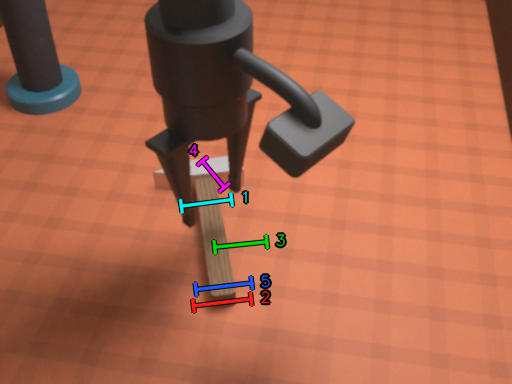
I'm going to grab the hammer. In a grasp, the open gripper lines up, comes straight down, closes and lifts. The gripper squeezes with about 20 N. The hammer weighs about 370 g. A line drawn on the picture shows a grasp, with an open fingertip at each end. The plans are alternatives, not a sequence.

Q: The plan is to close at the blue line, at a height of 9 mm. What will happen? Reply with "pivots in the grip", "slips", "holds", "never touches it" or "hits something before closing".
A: pivots in the grip

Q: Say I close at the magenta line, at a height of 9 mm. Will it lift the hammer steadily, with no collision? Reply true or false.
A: true
